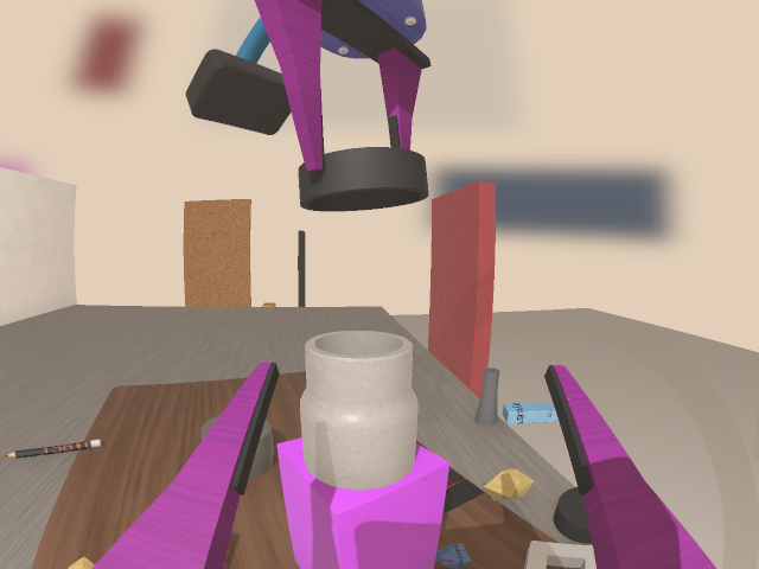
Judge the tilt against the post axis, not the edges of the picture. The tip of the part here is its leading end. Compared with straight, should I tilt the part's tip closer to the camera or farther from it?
Farther from the camera.
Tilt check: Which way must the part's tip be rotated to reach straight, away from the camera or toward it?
The tip must be rotated 2° away from the camera.
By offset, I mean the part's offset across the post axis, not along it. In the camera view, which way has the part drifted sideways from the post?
To the right
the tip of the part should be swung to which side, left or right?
left
